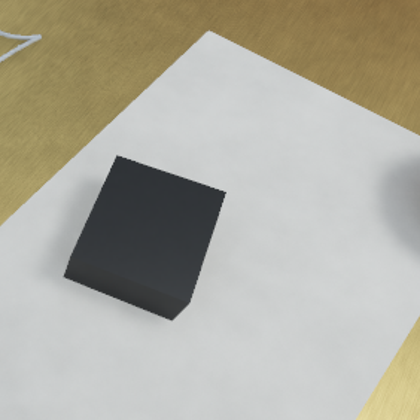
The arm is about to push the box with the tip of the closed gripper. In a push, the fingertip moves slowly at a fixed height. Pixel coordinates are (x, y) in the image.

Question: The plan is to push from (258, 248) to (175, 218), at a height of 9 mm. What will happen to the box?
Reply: It slides, and turns counterclockwise by about 15° (seen from above).

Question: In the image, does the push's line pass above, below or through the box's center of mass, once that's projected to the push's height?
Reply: Above it

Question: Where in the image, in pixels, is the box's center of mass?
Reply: (143, 235)

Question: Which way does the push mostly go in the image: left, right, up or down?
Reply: left
